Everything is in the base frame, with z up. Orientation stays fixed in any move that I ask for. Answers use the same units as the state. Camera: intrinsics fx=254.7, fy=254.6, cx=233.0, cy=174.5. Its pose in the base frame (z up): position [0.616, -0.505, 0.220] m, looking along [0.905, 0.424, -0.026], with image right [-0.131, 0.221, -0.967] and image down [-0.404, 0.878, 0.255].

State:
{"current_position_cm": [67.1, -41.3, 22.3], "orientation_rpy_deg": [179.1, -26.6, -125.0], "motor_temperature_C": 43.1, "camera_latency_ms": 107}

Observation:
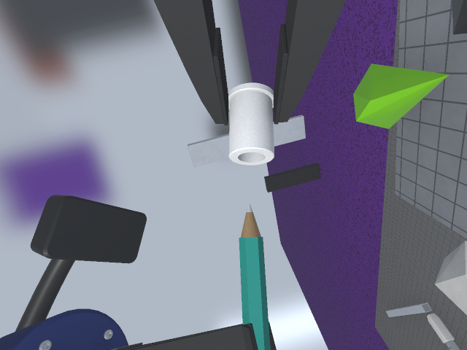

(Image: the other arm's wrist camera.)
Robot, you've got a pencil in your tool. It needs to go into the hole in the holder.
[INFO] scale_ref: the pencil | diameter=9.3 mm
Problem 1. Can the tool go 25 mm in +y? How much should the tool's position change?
[0.0, 2.5, 0.0]
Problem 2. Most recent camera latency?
107 ms
